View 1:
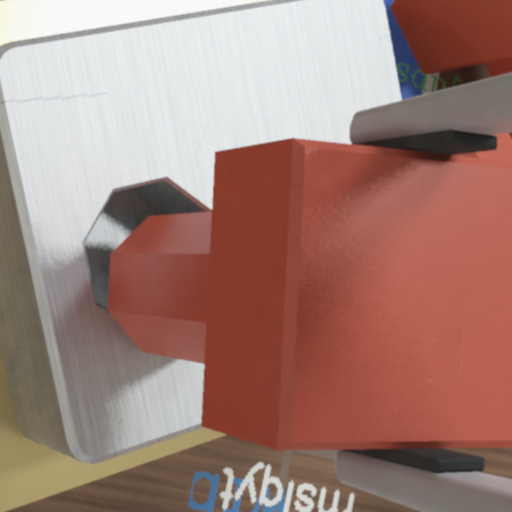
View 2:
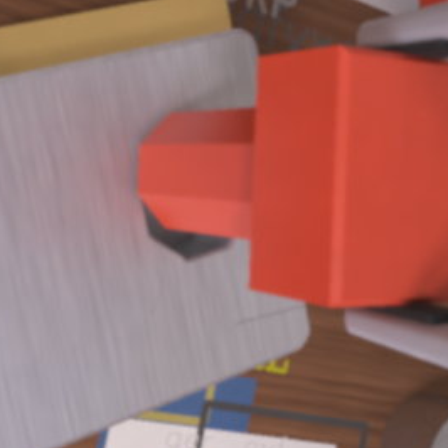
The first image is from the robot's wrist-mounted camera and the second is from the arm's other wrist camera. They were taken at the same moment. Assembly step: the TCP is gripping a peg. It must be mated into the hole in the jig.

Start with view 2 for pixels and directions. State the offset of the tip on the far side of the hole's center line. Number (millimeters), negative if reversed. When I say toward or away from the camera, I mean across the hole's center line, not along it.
-3
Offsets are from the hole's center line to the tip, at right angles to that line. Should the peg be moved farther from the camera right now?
Yes
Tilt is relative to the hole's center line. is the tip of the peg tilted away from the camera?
no
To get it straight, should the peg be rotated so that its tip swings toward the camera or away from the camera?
Away from the camera
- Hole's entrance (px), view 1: [155, 256]
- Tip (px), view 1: [170, 285]
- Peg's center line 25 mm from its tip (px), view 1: [248, 289]
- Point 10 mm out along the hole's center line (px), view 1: [185, 256]
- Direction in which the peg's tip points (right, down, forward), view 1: [-0.36, -0.01, 0.93]
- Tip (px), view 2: [187, 171]
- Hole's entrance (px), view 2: [197, 195]
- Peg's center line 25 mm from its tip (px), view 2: [266, 174]
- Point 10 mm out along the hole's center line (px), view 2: [224, 197]
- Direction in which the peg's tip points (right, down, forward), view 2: [-0.48, 0.00, 0.88]
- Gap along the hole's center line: 1 mm
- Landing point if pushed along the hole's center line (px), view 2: [186, 171]
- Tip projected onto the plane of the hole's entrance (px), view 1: [168, 285]
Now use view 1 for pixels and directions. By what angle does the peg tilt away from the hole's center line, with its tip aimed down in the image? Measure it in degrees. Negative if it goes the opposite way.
0
